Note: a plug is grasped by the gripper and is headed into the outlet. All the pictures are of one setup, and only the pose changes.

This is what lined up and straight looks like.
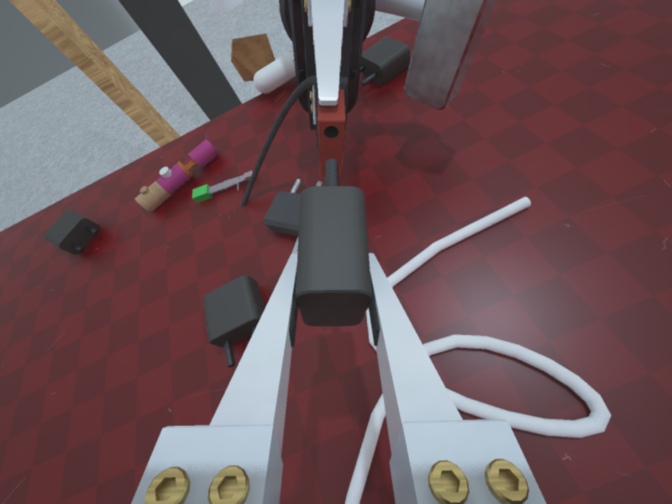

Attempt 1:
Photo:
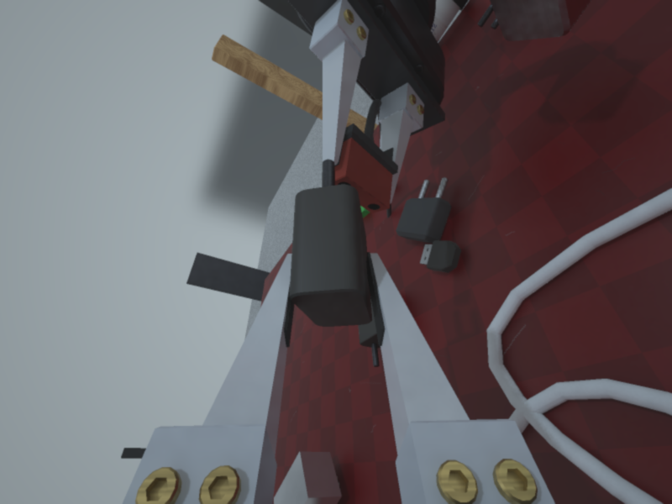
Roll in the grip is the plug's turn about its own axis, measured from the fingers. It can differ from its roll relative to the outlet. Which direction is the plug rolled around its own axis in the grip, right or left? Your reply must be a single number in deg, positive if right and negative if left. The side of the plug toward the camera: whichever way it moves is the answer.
-12
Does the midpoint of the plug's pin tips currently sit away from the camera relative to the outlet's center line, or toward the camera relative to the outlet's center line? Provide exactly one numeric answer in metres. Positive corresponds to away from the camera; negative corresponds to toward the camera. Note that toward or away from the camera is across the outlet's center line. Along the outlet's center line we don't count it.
-0.0127
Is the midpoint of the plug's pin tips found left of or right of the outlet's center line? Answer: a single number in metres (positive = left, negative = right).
+0.0110
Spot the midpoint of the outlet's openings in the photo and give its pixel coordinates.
(359, 196)

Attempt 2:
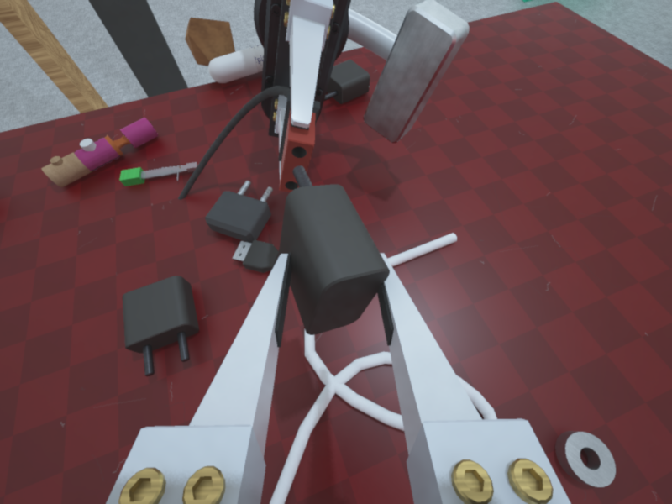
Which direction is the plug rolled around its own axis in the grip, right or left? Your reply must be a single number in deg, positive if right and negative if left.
+13
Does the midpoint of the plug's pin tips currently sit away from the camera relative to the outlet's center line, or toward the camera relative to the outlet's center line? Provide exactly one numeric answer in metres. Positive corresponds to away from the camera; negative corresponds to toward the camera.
-0.0022
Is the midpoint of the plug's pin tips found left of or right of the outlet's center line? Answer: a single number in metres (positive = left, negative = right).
-0.0004
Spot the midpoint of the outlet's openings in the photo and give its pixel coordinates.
(295, 170)

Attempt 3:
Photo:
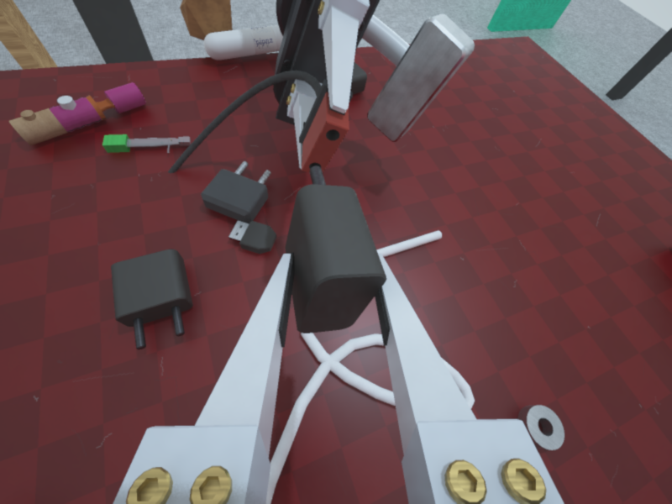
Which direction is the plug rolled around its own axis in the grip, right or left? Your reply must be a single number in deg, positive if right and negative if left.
+15
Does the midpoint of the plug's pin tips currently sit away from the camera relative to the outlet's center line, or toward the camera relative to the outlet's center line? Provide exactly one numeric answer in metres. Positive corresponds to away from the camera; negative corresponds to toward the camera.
-0.0018
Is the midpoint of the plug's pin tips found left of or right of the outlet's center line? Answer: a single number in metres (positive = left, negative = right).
+0.0051
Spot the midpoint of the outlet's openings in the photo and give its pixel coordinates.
(323, 152)

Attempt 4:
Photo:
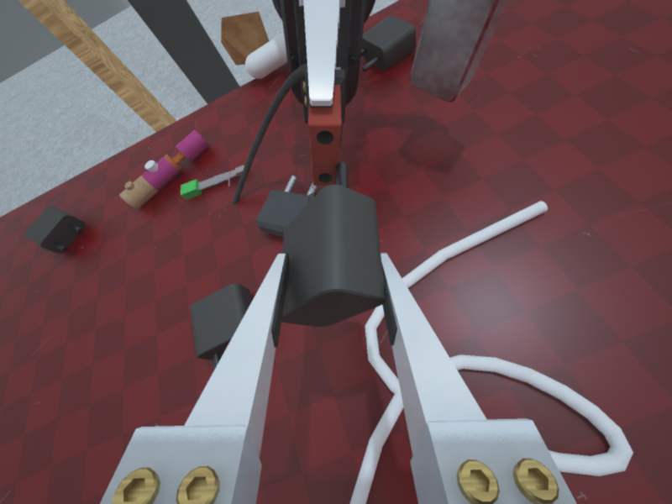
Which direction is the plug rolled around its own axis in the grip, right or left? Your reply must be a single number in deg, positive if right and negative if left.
+32
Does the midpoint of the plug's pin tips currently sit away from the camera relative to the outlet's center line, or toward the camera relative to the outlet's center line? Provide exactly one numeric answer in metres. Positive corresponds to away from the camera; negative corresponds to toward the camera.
+0.0107
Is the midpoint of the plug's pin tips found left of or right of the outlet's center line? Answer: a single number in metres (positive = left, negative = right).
-0.0005
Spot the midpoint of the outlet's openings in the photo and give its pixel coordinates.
(325, 159)

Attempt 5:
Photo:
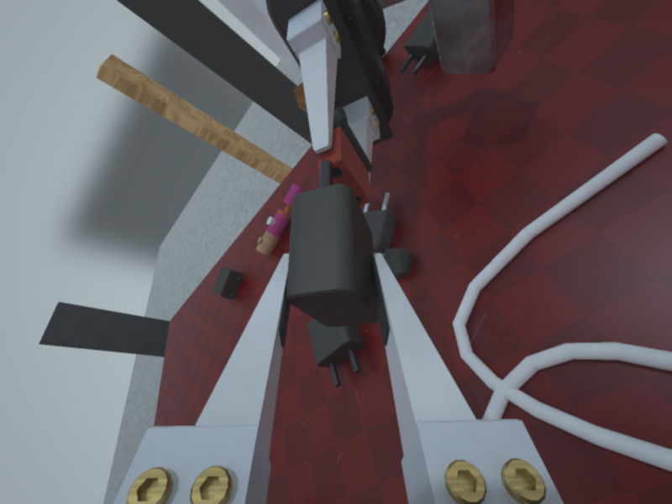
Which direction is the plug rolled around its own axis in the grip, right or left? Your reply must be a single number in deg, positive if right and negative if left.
-20
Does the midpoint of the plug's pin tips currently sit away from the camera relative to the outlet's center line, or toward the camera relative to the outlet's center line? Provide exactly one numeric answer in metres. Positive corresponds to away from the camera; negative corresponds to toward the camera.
-0.0087
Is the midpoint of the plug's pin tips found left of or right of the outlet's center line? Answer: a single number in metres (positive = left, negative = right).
+0.0043
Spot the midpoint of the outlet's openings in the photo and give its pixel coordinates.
(346, 187)
